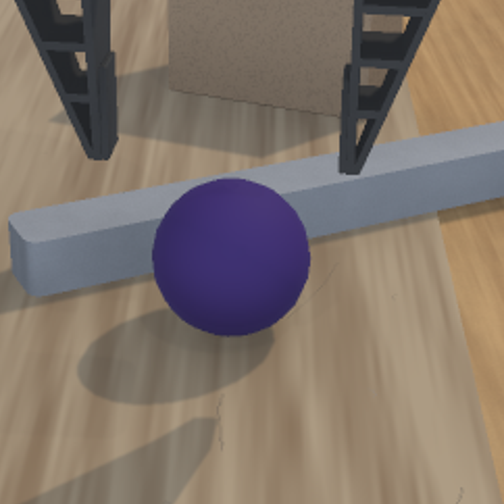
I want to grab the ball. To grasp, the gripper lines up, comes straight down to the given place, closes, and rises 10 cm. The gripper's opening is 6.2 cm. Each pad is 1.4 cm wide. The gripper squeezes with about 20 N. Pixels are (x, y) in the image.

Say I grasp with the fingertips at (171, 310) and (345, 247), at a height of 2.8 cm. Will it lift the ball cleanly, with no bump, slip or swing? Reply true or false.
false
